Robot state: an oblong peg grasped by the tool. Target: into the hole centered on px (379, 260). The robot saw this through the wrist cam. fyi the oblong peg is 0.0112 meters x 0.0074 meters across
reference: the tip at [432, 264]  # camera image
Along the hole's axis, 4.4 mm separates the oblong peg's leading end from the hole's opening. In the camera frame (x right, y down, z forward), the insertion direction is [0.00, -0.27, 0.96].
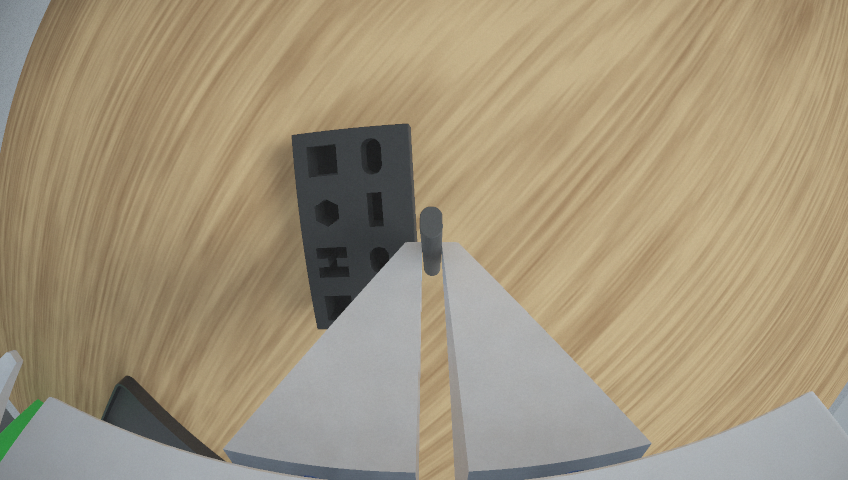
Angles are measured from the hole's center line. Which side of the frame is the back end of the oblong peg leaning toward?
Left
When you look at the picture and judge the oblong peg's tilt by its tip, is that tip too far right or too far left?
The tip is too far right.
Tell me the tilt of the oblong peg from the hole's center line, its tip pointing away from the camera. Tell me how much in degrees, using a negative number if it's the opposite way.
34
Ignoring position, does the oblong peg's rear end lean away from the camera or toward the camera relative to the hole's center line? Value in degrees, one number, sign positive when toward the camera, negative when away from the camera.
34
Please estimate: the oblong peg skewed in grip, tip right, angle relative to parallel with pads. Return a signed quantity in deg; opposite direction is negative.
1
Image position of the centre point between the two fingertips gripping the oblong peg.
[431, 247]
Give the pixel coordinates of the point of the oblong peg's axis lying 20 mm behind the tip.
[431, 250]
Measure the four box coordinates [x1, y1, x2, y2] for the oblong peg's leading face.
[423, 252, 440, 276]
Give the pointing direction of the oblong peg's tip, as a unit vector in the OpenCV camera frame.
[0.02, 0.33, 0.94]
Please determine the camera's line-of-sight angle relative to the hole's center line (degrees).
19 degrees
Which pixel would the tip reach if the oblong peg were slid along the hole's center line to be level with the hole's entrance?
[432, 261]
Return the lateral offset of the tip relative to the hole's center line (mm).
24 mm
